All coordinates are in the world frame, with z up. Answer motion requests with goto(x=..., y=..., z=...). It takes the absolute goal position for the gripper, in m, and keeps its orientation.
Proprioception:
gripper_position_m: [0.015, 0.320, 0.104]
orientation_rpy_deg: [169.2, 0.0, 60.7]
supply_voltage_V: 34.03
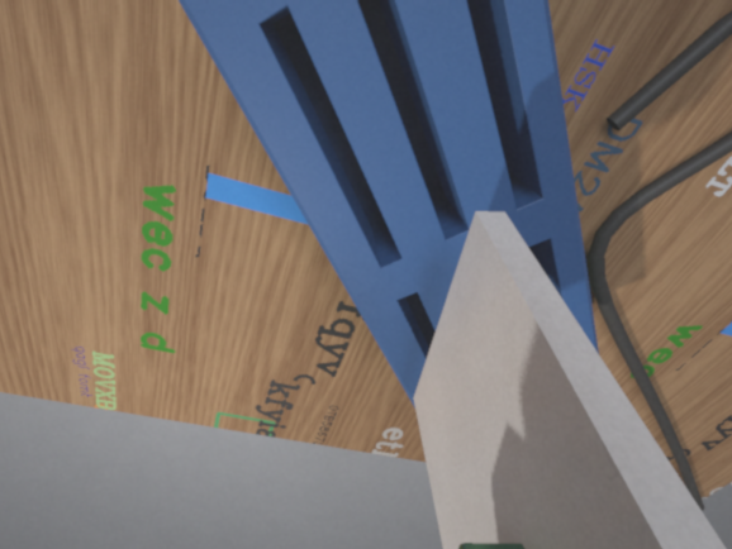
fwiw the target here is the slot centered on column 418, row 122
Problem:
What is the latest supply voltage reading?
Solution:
34.03 V
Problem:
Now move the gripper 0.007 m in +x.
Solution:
goto(x=0.022, y=0.320, z=0.104)
